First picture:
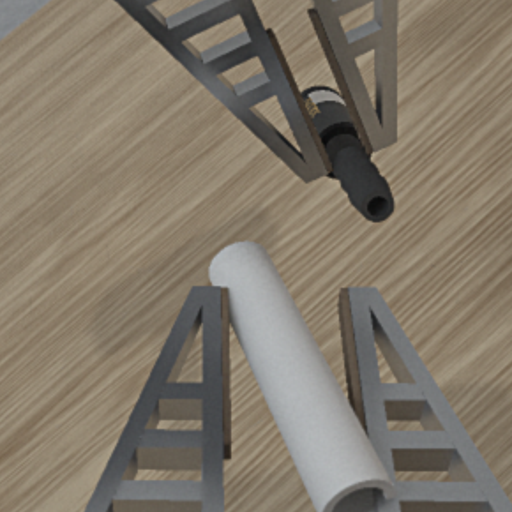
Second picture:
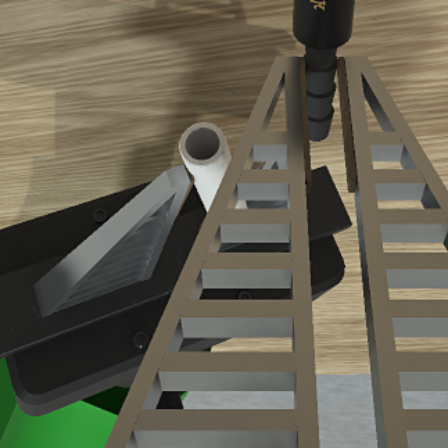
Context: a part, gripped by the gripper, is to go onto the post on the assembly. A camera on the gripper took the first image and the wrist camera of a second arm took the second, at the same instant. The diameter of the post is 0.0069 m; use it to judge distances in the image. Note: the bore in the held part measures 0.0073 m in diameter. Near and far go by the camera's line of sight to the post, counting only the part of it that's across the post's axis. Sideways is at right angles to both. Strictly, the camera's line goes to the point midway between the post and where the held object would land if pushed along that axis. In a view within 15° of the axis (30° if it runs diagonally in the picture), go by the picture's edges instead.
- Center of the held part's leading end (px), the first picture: [238, 265]
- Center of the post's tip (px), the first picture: [377, 206]
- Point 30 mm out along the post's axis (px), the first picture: [430, 288]
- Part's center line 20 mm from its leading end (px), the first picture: [281, 351]
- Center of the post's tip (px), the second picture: [315, 131]
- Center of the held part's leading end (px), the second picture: [202, 143]
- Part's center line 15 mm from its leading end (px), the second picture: [212, 168]
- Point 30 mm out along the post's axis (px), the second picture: [310, 218]
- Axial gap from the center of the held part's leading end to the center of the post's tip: 1.8 mm
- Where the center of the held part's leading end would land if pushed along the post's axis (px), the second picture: [202, 138]
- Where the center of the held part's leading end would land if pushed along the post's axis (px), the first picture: [237, 260]
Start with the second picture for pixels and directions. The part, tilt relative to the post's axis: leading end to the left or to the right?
Left
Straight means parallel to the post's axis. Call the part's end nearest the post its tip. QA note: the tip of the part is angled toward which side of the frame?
Left
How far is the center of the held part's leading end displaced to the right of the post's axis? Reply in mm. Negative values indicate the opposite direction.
-23.8
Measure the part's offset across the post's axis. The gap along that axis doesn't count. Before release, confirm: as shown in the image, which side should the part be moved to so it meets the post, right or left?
Right
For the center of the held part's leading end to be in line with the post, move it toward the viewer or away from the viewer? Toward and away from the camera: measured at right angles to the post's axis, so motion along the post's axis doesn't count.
Away
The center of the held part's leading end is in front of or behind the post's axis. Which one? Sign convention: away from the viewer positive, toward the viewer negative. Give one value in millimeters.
-1.6
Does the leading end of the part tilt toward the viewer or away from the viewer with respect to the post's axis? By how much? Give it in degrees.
Toward, 19°
